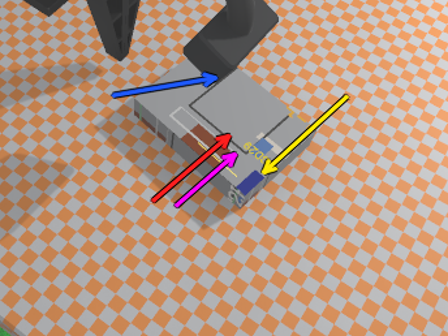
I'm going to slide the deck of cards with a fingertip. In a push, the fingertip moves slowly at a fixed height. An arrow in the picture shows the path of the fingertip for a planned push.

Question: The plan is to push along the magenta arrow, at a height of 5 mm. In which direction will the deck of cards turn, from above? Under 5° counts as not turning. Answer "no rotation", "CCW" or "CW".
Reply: CCW
